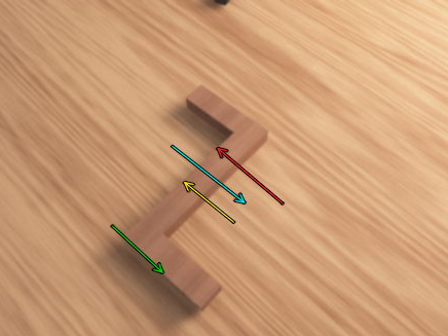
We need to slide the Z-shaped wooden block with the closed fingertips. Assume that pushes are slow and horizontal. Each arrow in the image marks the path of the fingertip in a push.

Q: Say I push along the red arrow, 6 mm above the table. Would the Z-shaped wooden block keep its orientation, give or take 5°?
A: No
